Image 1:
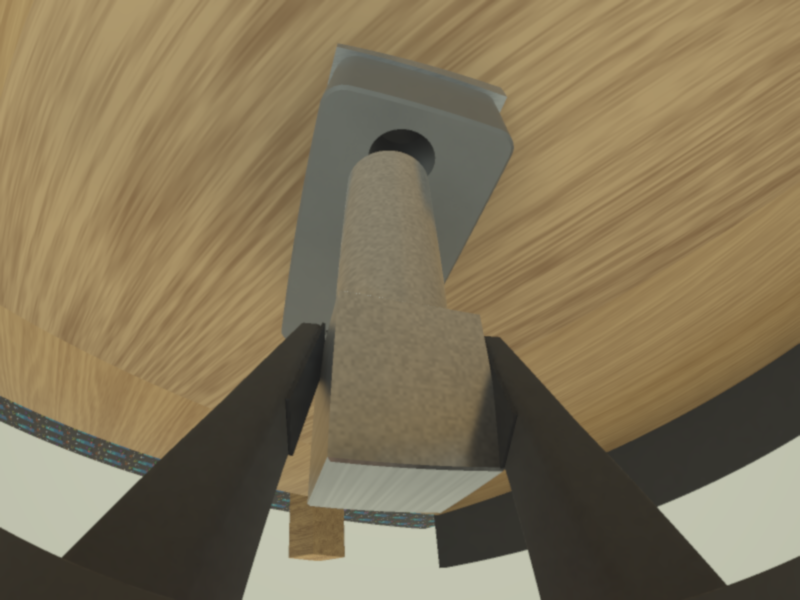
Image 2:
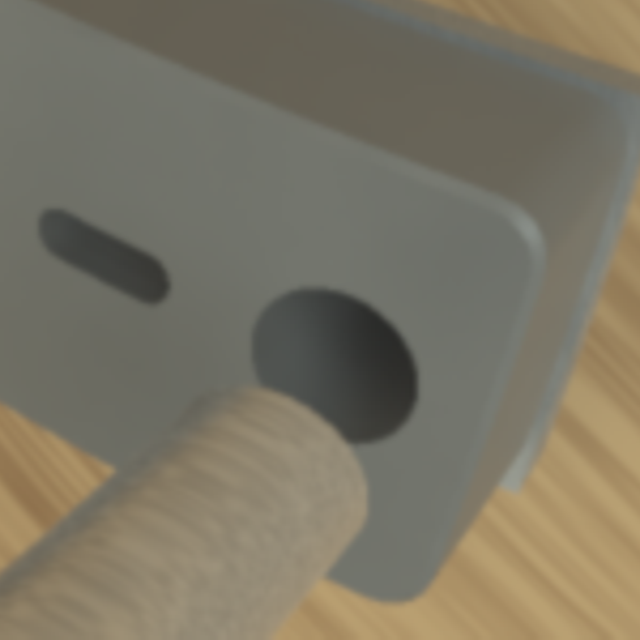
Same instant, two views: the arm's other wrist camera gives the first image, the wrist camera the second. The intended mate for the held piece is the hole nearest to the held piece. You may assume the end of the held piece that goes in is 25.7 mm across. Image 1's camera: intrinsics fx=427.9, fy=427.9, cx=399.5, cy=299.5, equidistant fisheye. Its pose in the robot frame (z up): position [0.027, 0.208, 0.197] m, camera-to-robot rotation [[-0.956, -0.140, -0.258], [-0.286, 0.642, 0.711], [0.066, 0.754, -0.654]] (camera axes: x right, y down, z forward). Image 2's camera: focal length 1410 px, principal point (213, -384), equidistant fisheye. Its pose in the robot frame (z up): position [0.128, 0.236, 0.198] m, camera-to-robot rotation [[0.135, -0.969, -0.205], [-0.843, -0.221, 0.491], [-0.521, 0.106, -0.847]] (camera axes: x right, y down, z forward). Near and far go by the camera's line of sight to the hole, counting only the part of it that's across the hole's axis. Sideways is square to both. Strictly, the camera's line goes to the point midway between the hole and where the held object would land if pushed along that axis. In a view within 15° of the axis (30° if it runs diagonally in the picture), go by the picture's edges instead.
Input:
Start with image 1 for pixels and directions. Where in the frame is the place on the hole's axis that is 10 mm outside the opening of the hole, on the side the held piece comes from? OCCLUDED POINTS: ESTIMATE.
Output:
(401, 171)

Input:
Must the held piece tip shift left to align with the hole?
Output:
No

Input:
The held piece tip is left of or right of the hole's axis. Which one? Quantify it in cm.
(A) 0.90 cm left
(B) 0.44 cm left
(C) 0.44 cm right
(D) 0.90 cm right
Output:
B

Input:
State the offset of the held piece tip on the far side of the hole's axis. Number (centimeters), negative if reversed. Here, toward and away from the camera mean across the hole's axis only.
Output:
-0.76

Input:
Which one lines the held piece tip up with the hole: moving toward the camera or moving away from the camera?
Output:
Away

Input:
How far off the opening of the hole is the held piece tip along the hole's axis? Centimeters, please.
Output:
3.05 cm

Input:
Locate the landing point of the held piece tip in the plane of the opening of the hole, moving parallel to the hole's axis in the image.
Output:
(390, 141)

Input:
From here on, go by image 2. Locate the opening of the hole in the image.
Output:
(332, 368)

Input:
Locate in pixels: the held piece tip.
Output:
(275, 466)

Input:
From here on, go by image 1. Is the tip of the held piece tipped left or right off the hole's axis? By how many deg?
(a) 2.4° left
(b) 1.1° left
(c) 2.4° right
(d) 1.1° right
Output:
a

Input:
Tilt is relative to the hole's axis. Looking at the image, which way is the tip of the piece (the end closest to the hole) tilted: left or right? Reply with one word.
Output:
left

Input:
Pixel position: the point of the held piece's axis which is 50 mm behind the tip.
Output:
(390, 300)

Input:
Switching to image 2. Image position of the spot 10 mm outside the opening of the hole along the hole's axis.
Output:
(299, 402)

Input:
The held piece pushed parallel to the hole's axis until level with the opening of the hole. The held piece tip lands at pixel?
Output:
(382, 352)

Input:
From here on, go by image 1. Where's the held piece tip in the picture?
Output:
(388, 183)

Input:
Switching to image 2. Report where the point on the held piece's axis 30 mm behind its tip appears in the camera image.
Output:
(135, 612)

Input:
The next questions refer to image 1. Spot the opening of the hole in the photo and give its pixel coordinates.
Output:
(401, 158)

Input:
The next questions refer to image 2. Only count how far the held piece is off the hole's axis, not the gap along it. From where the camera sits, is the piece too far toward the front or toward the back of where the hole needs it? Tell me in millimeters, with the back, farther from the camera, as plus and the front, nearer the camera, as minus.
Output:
-8.0 mm

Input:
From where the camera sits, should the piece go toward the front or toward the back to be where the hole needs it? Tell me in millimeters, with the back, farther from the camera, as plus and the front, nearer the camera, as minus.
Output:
+8.0 mm
